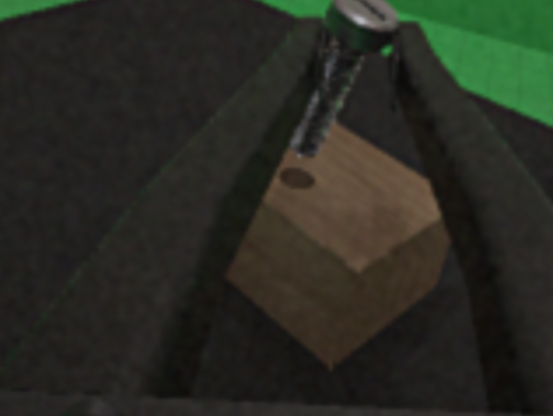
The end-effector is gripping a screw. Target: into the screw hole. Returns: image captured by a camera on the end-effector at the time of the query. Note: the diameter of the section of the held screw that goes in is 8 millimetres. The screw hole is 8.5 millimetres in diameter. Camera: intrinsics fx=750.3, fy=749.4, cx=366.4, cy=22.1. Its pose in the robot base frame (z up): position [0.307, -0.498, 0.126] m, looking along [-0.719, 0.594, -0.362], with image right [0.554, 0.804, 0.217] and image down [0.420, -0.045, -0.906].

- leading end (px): (302, 147)
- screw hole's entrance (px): (296, 178)
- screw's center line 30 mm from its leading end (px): (350, 42)
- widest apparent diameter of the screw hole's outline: 37 px
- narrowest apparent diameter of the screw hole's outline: 21 px
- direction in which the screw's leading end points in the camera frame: [-0.38, 0.82, 0.42]
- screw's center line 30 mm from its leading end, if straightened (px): (328, 30)
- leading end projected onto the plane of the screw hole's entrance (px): (297, 172)
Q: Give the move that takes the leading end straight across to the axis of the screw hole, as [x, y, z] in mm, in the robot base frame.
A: [1.9, -1.2, 0.0]
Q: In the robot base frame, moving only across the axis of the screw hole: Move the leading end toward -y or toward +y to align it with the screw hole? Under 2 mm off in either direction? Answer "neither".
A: neither
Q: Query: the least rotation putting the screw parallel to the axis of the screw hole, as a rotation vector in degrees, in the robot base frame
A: [5, -10, 0]
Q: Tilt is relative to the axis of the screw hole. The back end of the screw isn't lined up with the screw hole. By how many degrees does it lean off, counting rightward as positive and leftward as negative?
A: +10°
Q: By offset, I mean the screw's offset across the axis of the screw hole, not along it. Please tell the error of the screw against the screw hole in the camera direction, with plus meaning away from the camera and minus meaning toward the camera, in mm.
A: +2 mm
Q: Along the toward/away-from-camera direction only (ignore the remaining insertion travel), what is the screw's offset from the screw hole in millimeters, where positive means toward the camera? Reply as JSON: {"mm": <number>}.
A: {"mm": -2}
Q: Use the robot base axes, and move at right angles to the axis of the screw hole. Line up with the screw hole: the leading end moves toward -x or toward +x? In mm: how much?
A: +x, 2 mm
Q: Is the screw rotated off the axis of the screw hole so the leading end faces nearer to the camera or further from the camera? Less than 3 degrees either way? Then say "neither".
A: further
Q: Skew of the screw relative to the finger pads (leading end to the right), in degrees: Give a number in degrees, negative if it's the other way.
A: -20
